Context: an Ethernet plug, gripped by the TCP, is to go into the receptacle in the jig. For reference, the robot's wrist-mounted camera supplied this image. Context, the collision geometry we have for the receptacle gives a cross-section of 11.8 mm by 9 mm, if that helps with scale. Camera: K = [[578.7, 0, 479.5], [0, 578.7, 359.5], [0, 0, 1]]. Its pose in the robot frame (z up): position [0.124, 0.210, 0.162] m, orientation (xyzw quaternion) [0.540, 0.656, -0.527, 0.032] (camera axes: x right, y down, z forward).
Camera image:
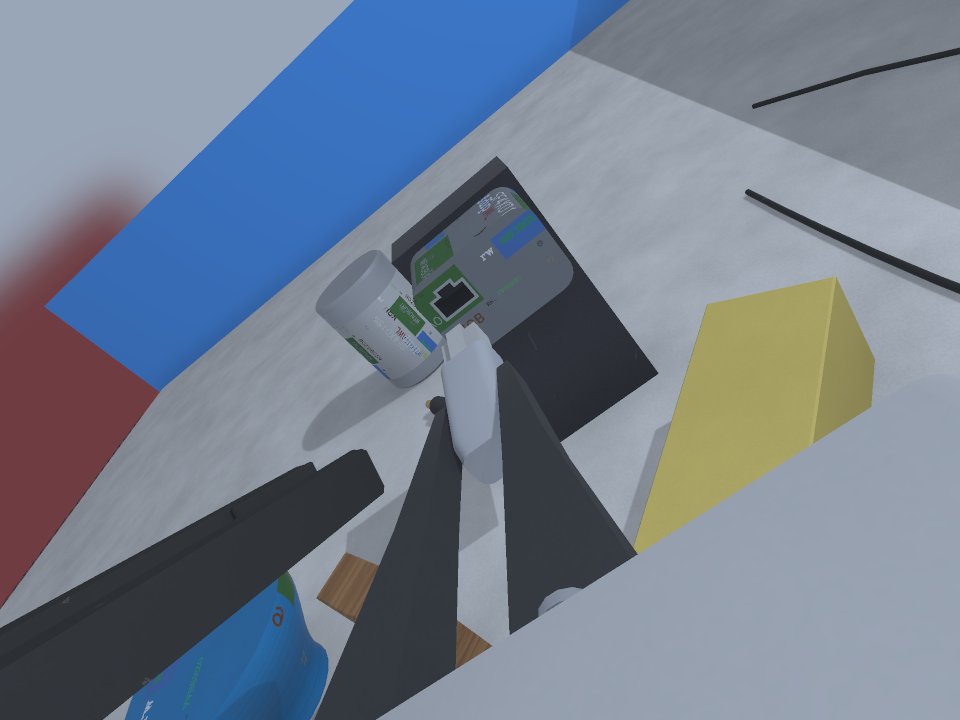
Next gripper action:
It's lined up and straight, so slide it straight in.
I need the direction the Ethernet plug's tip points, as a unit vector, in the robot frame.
[-0.74, -0.67, 0.00]
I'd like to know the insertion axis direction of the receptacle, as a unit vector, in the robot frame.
[-0.75, -0.66, 0.00]
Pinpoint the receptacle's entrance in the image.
(454,299)
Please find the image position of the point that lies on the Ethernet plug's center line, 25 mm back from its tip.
(477,386)
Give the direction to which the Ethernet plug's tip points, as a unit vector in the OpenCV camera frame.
[-0.14, -0.46, 0.88]
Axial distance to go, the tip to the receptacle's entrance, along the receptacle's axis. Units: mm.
31.3 mm
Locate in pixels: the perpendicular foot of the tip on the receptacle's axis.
(464,341)
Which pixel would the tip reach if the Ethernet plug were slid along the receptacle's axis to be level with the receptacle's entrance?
(454,299)
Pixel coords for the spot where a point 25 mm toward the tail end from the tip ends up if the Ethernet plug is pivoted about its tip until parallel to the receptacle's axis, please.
(476,387)
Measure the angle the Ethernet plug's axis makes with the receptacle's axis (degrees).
1
